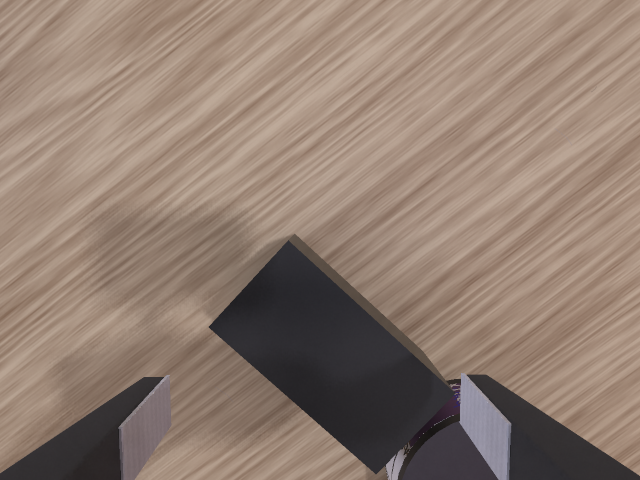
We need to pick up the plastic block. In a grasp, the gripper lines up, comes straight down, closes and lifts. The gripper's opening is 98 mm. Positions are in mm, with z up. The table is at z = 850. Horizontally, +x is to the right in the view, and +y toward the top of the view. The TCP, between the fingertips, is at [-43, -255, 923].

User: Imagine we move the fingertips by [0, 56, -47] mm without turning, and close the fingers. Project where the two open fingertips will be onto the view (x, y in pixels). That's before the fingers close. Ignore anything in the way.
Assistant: [208, 228] and [422, 228]

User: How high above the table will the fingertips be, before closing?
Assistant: 26 mm

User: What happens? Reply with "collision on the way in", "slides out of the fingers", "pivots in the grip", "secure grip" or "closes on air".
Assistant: slides out of the fingers
